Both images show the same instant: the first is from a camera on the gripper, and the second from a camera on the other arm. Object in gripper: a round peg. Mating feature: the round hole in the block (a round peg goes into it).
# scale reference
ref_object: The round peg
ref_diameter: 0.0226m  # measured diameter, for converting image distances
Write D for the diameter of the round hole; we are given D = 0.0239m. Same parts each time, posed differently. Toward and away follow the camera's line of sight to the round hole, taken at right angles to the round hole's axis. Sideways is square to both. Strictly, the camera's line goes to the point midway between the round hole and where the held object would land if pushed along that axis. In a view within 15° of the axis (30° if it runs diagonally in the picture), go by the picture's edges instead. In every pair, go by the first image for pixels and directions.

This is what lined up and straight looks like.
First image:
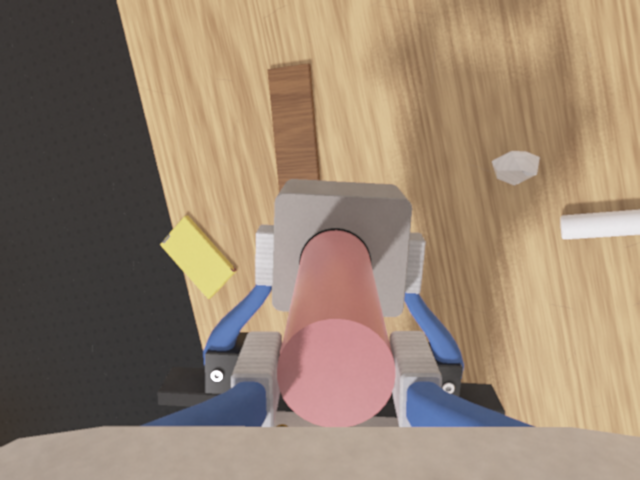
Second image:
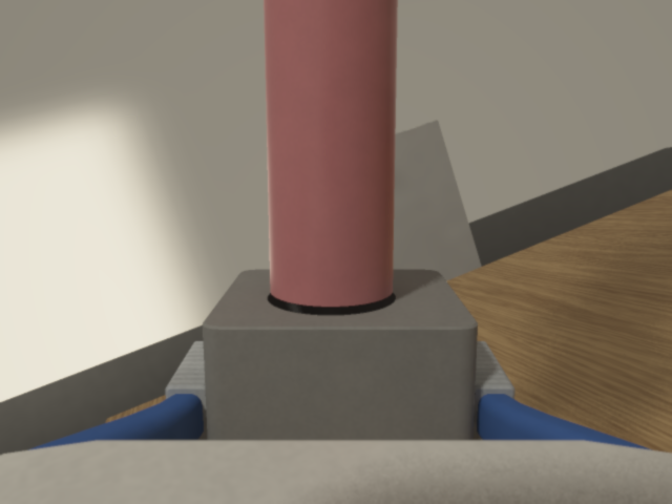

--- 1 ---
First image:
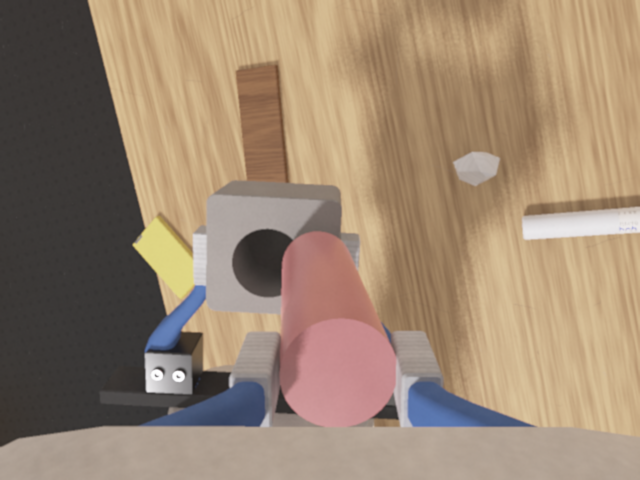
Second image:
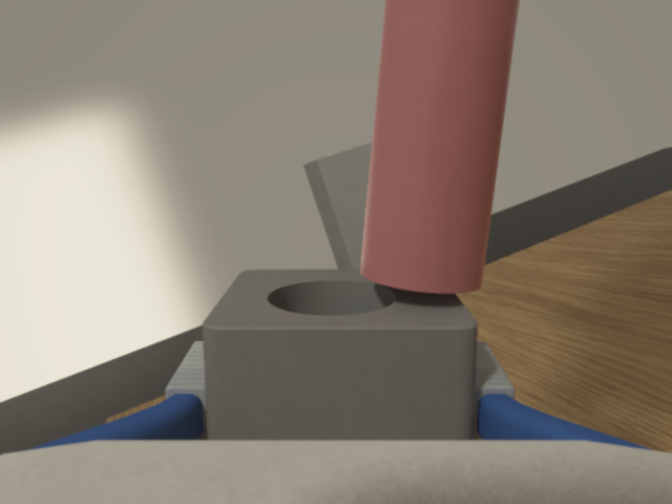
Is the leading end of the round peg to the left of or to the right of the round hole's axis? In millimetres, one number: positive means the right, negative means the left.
+15.9
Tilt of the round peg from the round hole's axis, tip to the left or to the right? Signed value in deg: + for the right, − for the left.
-4.7
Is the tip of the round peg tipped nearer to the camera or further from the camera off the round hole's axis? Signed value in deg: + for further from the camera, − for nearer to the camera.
+1.5
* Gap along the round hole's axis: 3.3 mm

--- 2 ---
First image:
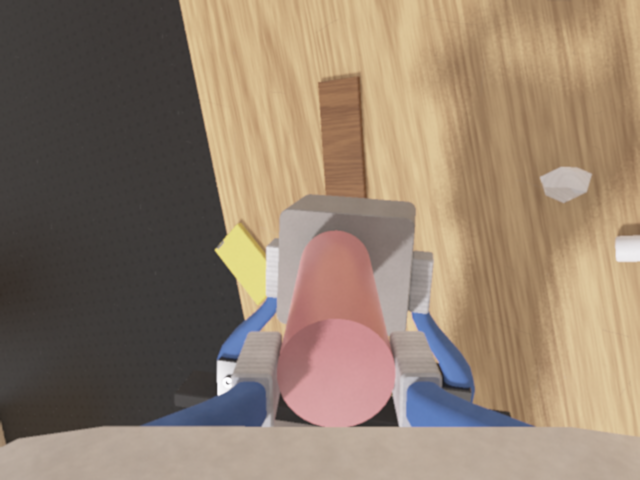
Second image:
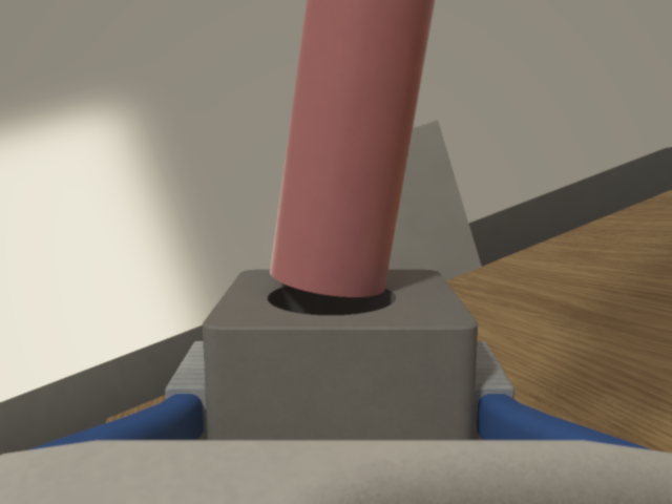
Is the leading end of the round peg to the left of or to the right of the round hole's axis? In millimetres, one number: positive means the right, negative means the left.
-3.1
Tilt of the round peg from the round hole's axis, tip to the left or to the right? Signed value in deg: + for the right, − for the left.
-8.1
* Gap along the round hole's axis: 1.9 mm

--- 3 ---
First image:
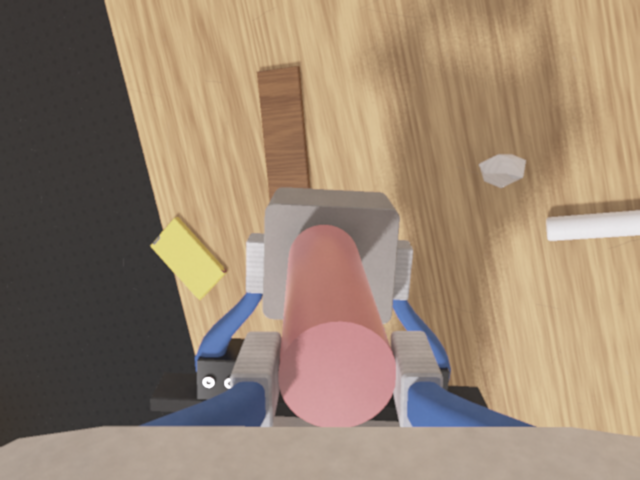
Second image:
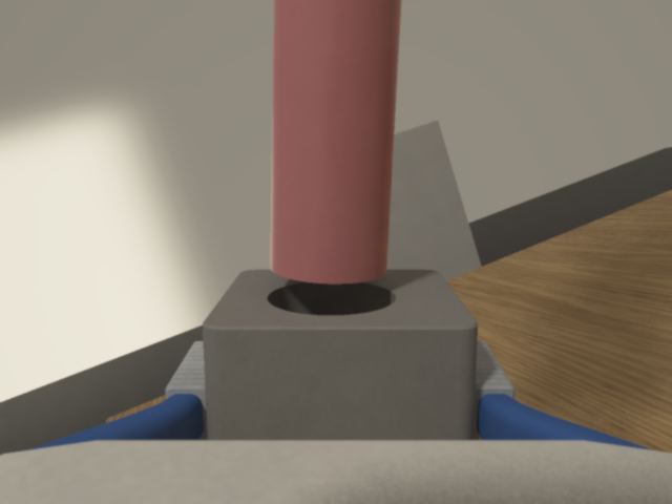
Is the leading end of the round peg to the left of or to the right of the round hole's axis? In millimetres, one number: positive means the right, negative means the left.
-0.4
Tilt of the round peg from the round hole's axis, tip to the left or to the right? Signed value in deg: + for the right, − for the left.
-2.1
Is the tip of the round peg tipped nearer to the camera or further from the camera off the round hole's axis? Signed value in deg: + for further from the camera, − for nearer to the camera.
-1.2
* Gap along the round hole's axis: 4.0 mm

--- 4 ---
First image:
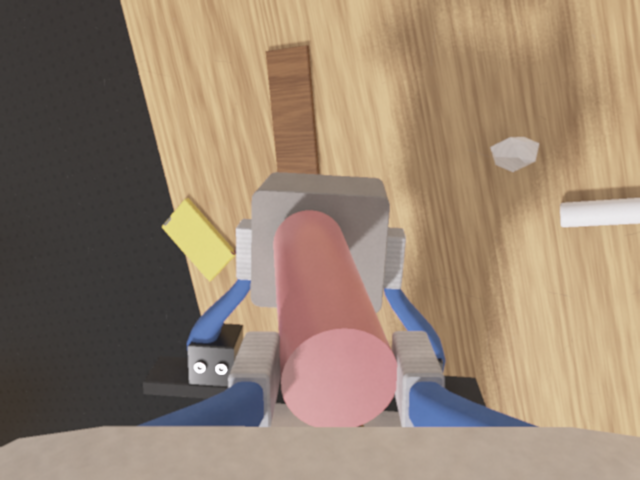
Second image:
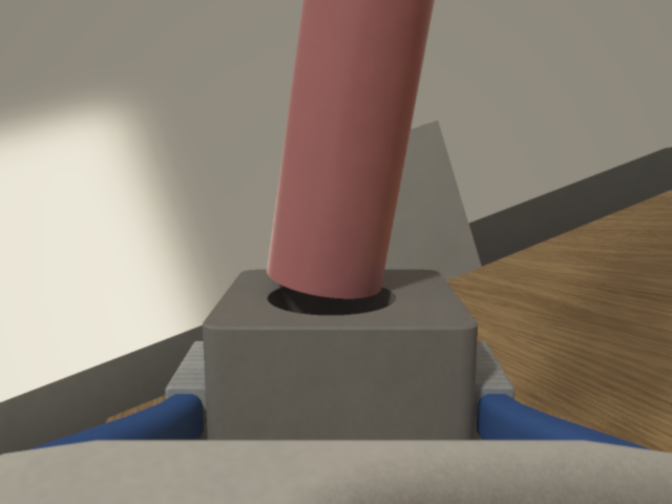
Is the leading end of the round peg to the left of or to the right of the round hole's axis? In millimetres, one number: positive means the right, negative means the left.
-2.6
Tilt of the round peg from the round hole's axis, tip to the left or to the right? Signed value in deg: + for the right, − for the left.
-9.5
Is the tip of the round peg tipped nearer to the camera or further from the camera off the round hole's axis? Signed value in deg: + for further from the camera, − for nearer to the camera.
-1.5
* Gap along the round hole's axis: 2.0 mm
